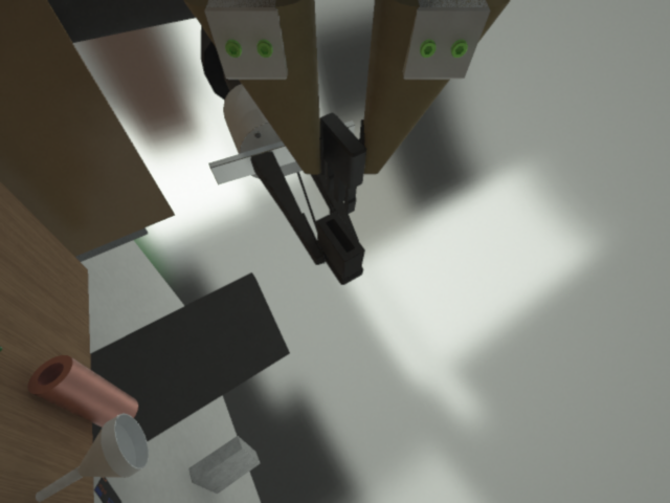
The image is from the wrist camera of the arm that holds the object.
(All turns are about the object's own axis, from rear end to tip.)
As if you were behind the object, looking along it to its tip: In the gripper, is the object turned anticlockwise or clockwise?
Anticlockwise
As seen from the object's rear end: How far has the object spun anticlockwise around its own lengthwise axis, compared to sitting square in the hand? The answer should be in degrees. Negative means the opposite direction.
+31
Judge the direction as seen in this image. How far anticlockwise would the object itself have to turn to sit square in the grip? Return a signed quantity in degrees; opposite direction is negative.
-31
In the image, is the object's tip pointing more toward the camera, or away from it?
Away
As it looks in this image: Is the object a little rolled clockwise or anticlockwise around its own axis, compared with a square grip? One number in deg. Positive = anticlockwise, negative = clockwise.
+31
